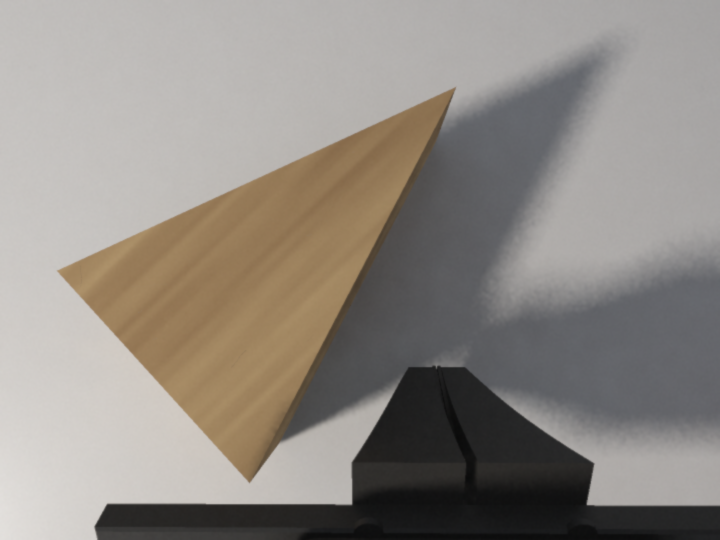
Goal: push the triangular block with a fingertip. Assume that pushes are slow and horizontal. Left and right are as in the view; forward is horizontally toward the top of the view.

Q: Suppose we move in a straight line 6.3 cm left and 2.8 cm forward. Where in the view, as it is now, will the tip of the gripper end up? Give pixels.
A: (191, 280)

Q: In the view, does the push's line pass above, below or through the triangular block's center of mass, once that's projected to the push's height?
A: Below it

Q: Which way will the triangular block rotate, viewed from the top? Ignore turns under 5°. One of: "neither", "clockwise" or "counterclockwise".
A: clockwise
